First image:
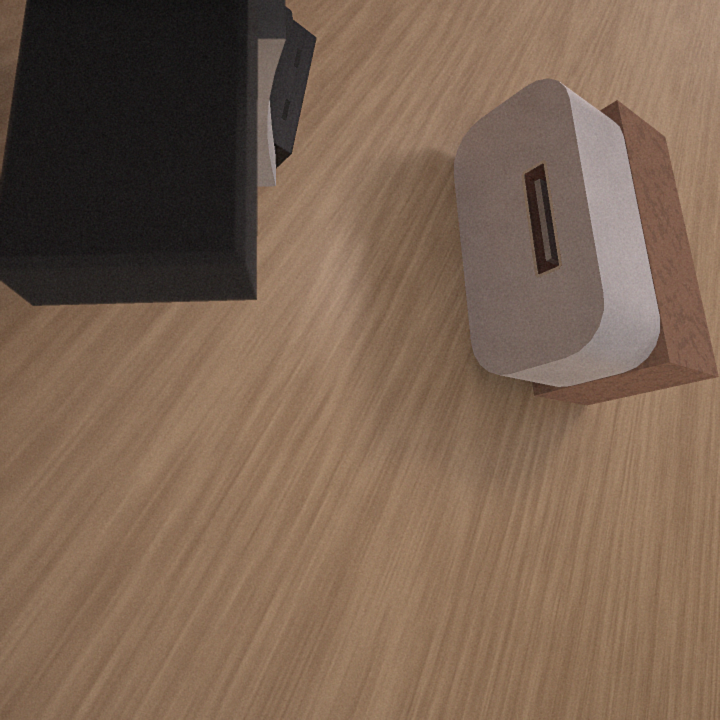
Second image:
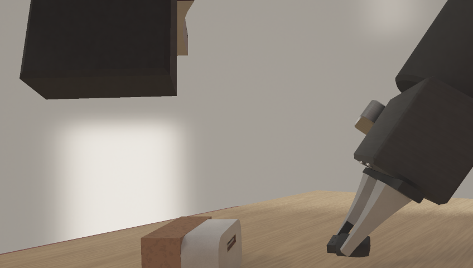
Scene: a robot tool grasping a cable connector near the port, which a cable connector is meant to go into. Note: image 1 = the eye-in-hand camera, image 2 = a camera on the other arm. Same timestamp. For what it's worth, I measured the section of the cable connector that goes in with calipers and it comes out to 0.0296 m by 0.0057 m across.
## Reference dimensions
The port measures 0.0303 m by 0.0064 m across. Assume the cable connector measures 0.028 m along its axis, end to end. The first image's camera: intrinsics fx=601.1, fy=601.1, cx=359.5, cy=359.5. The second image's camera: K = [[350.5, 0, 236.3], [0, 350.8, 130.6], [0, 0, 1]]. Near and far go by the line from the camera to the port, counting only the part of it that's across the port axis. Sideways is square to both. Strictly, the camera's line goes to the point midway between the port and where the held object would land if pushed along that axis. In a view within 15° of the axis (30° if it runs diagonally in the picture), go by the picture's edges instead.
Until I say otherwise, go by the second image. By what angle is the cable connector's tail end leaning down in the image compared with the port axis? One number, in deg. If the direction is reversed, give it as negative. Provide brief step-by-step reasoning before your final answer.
Leading end at x=330, y=243
20 mm back along its center line: x=357, y=245
If it were straight, that would be at x=357, y=243
The difference has a component of 1.5 px down in the image
At about 1.43 px/mm, that's 1.5 / 1.43 = 1.0 mm
Its tail end leans asin(1.0 / 20) = 3° that way, so its leading end points up in the image
Final answer: +3
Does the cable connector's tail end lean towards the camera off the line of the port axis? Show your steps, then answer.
If it were straight, the cable connector would be seen about 92° from end-on
It's seen about 80° from end-on
Its tail end leans 92 - 80 = 12° towards the camera, so its leading end points away from the camera
Final answer: Yes
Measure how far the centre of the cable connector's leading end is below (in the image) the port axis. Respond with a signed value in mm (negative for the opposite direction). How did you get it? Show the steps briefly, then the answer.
Leading end at x=330, y=243, port at x=231, y=242
Gap along the axis ≈ 76.4 mm
Pushed straight in, it lands at x=231, y=242
Its miss has a component of 0.4 px up in the image
Scale that way ≈ 1.31 px/mm
Offset = 0.4 / 1.31 = 0.3 mm
Final answer: -0.3
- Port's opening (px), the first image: x=540, y=218
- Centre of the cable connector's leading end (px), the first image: x=297, y=101
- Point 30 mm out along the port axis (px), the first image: x=464, y=181
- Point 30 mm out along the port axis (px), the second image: x=269, y=243
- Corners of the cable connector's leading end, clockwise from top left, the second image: x=332, y=234, x=333, y=242, x=327, y=252, x=326, y=244
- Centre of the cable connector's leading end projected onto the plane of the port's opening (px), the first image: x=541, y=218
